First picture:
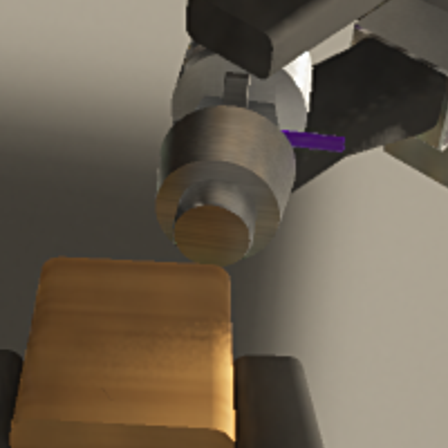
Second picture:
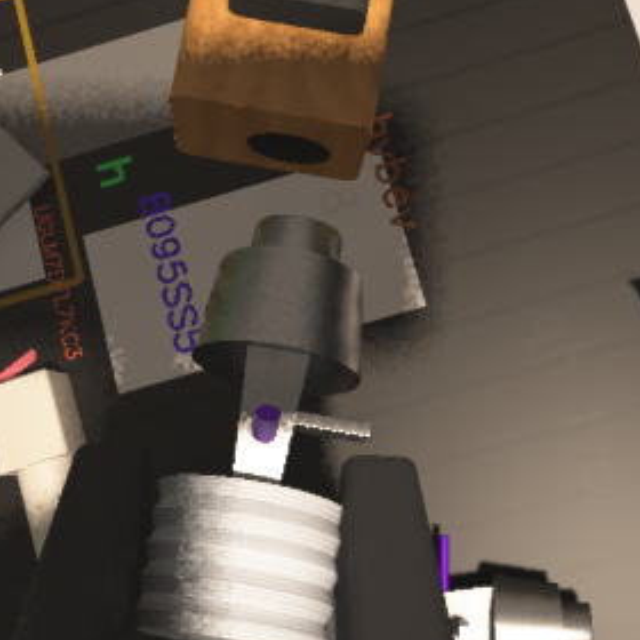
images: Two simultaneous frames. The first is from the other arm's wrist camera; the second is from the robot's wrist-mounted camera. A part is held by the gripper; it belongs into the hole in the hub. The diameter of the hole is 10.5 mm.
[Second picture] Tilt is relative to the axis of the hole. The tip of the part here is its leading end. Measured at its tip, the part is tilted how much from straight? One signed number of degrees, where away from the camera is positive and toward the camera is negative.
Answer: +8°

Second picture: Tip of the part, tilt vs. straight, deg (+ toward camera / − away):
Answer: -8°

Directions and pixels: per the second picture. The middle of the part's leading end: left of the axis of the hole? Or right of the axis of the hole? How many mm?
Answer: right, 2.9 mm

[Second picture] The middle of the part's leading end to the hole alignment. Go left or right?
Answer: left

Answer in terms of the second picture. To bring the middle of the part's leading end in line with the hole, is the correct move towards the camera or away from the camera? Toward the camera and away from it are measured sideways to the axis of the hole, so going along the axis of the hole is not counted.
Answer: away

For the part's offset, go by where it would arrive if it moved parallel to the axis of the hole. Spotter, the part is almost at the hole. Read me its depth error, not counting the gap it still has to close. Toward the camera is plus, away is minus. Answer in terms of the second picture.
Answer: +10.5 mm

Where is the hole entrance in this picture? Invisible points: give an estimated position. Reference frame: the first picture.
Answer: [120, 323]

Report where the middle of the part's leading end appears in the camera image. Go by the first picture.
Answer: [211, 236]

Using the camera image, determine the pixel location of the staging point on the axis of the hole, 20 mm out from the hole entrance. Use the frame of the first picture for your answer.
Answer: [130, 219]

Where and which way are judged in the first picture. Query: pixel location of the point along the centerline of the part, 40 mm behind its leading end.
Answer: [245, 80]

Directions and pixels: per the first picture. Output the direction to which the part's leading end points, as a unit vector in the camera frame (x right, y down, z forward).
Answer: [-0.17, 0.54, -0.82]

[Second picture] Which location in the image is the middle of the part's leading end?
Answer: [299, 232]

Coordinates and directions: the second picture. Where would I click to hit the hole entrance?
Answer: [288, 149]

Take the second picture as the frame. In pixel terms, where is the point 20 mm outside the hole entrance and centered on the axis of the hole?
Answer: [261, 303]

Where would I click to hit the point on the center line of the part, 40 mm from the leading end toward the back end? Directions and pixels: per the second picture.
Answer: [236, 595]

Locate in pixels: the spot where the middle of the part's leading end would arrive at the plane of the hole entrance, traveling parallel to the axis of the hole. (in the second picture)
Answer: [317, 124]

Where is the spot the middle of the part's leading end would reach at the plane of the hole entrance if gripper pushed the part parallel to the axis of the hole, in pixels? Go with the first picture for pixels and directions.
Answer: [212, 308]

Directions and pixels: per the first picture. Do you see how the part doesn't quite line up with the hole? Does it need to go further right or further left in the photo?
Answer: It needs to go further left.

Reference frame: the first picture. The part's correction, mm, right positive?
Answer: -10.5 mm
